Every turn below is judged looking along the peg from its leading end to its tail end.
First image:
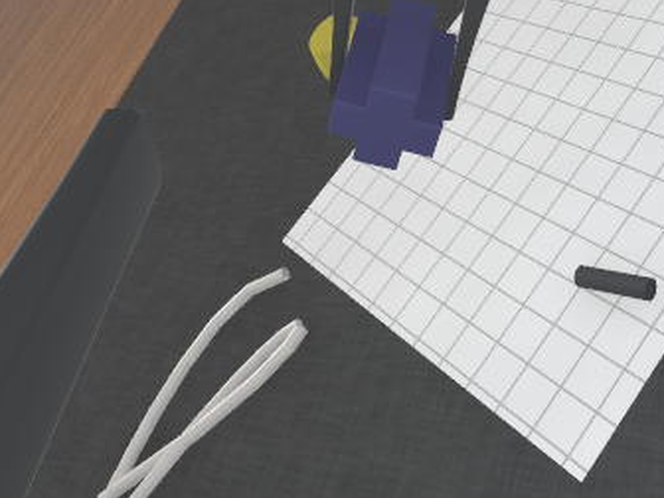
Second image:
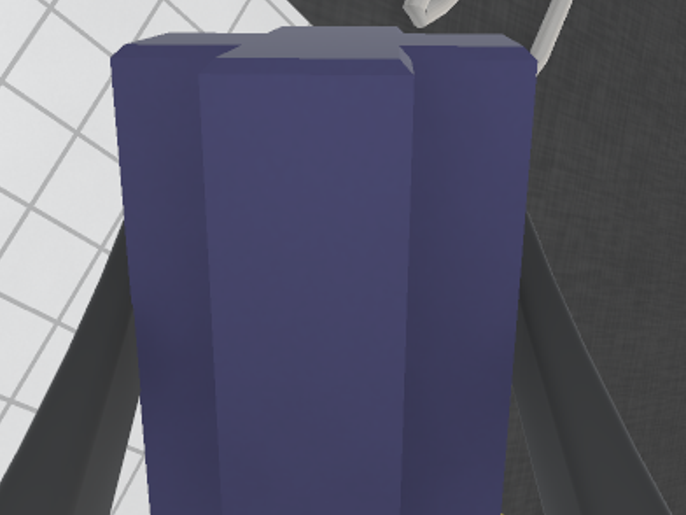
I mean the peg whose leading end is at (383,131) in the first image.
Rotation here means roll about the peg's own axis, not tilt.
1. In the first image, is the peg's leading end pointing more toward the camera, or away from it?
toward

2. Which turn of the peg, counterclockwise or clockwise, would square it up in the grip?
counterclockwise
